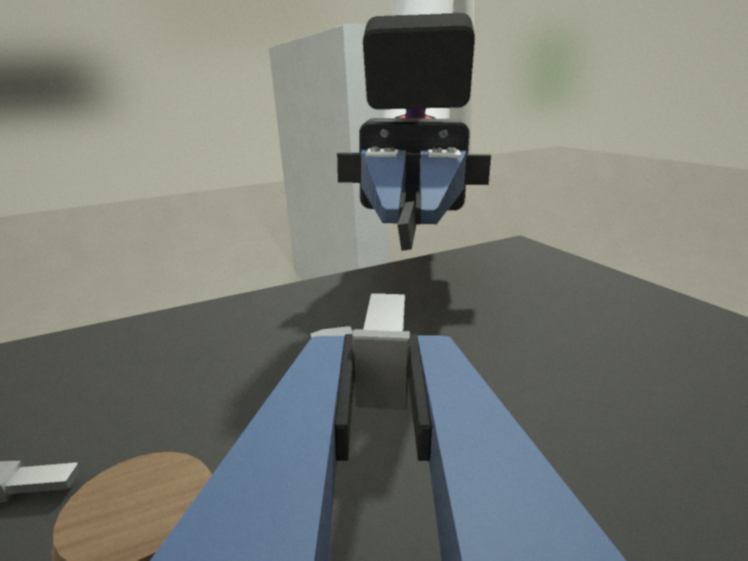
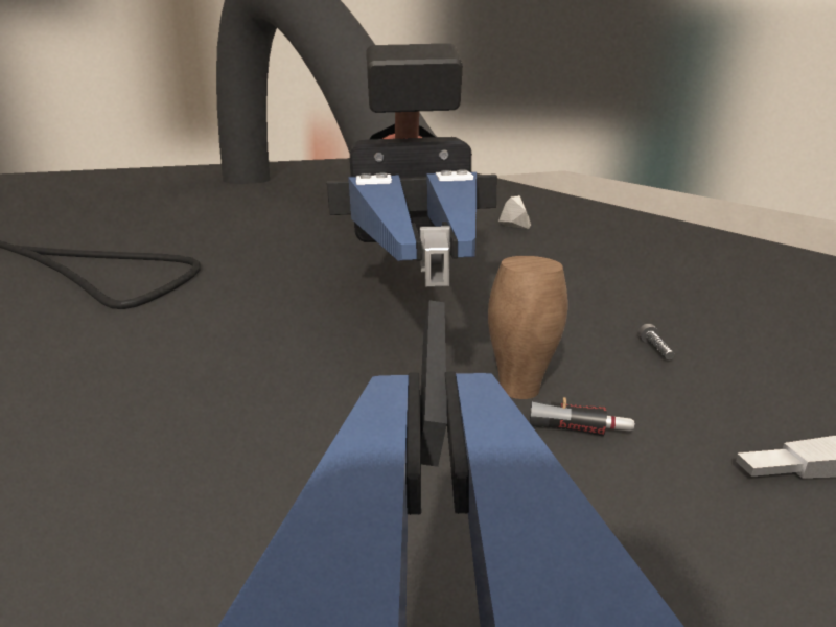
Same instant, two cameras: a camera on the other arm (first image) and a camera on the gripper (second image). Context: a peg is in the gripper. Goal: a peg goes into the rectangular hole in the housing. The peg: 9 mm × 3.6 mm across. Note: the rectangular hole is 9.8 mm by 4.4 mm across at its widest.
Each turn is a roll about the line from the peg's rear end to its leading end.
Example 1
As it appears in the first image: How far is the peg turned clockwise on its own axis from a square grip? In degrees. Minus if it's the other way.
-10

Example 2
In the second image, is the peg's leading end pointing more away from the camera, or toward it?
away

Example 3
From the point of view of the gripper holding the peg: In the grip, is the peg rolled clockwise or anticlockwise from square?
clockwise
